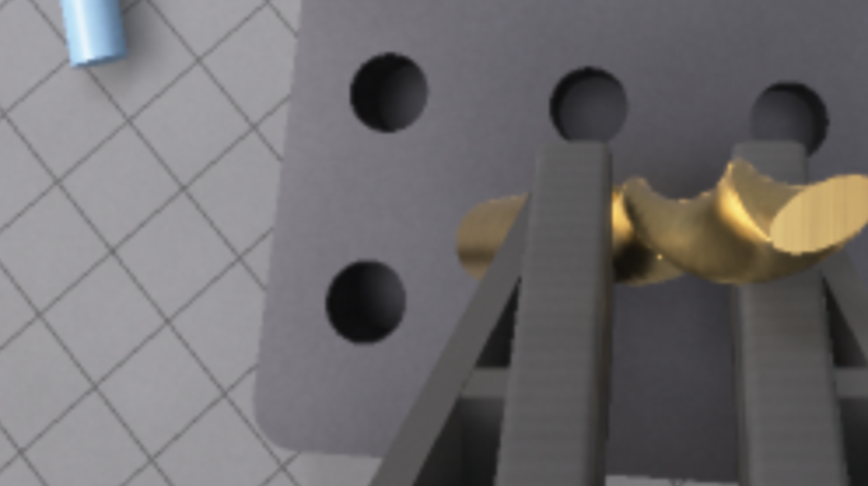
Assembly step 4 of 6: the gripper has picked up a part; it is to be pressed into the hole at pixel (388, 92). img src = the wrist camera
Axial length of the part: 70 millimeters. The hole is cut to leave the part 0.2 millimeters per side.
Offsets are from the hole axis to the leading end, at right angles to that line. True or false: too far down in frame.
True
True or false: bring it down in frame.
False
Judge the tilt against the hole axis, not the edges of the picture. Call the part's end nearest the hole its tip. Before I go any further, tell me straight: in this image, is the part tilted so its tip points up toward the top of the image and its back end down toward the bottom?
No
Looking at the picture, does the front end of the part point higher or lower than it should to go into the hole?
lower
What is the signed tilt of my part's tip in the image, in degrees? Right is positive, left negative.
-21°
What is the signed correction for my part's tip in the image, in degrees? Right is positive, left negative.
21°
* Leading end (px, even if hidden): [493, 242]
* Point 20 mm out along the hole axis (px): [352, 81]
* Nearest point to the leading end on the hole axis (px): [371, 87]
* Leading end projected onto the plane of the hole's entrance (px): [504, 238]
